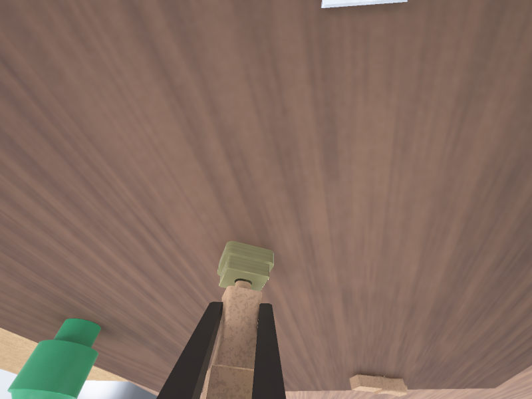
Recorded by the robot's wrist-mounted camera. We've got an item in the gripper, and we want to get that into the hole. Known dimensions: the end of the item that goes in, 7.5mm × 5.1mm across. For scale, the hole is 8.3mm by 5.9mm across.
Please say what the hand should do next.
It's lined up and straight, so push it straight in.
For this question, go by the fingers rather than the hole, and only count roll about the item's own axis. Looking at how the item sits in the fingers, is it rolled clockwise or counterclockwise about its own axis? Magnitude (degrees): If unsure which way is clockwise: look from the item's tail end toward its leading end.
Hard to tell from this view: probably between 27 degrees clockwise and 2 degrees counterclockwise. A closer look or another angle would help.
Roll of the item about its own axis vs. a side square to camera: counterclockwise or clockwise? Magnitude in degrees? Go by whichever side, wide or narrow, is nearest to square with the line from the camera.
Can't tell exactly from this view: somewhere between 17 degrees clockwise and 13 degrees counterclockwise. I'd look again from closer, or from another side.
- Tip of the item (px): (243, 283)
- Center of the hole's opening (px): (243, 282)
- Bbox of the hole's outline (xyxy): [234, 278, 251, 286]
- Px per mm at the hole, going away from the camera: 1.1
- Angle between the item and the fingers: 27 degrees
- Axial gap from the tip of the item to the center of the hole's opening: 0.0007 m
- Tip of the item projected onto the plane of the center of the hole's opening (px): (243, 282)
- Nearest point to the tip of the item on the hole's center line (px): (243, 283)
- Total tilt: 0 degrees
